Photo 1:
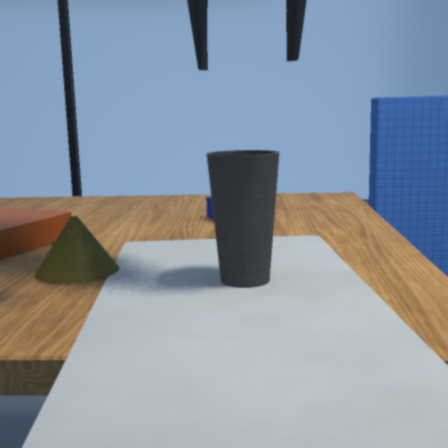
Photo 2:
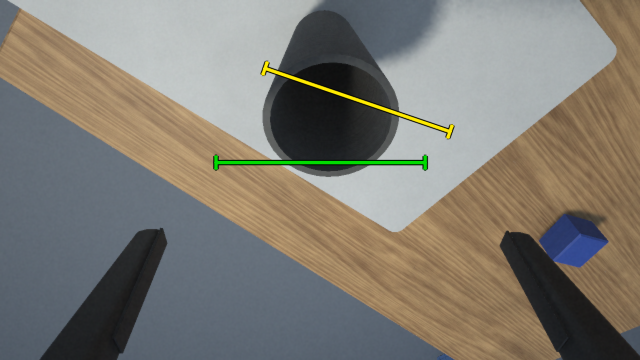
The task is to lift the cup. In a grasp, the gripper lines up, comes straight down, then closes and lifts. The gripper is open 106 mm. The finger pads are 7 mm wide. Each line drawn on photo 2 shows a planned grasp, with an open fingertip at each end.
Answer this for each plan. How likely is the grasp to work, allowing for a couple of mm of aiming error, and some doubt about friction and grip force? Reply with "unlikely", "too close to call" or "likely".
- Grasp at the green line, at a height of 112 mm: unlikely
